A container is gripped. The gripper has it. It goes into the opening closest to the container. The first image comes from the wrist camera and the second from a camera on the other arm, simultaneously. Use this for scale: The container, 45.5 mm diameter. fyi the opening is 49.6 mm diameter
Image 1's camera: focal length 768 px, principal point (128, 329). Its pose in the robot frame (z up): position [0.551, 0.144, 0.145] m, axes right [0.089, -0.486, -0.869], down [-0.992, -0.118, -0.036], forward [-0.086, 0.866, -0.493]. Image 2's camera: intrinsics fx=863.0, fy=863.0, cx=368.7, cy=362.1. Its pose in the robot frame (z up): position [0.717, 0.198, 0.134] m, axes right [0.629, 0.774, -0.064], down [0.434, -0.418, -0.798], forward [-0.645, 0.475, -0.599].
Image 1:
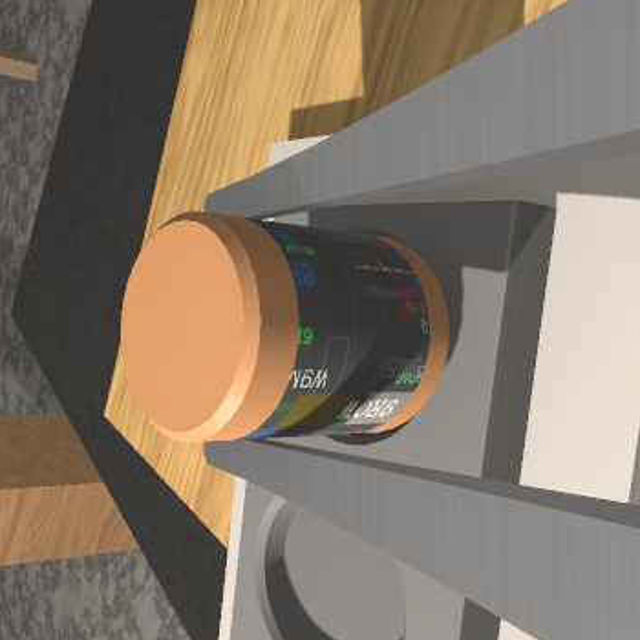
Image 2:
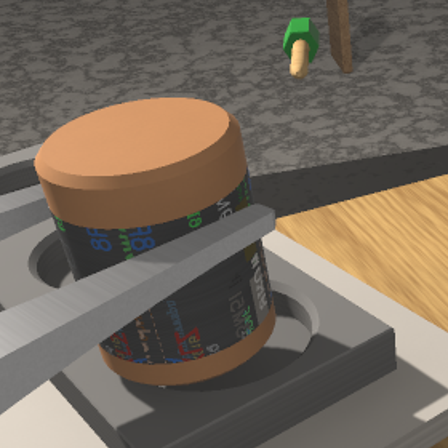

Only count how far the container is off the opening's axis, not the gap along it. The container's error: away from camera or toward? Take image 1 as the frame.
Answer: Toward the camera.
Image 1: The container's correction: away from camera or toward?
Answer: Away from the camera.
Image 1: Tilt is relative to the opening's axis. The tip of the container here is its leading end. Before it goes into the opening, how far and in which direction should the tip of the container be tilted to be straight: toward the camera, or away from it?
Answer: 2° toward the camera
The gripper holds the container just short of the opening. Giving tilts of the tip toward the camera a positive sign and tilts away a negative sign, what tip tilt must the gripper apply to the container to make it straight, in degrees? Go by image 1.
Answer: +2°
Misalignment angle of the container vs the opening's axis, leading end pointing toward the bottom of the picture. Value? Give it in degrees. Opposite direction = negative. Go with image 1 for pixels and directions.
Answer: 0
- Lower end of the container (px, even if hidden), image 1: (369, 334)
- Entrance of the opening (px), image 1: (350, 335)
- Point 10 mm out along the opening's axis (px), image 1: (319, 334)
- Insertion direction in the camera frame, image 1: [0.87, 0.04, 0.49]
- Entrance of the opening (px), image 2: (220, 329)
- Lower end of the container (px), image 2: (190, 335)
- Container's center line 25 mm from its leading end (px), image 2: (168, 252)
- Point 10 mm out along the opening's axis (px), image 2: (213, 297)
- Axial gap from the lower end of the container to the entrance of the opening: 3.3 mm
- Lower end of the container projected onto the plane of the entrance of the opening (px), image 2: (192, 345)
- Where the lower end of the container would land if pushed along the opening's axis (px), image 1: (379, 334)
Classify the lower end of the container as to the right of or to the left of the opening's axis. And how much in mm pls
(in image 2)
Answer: Left, 7.9 mm
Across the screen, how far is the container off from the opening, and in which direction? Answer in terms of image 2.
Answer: 7.9 mm to the left
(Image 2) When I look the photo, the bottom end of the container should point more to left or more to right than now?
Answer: left
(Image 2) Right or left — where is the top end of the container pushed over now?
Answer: It is pushed over to the left.
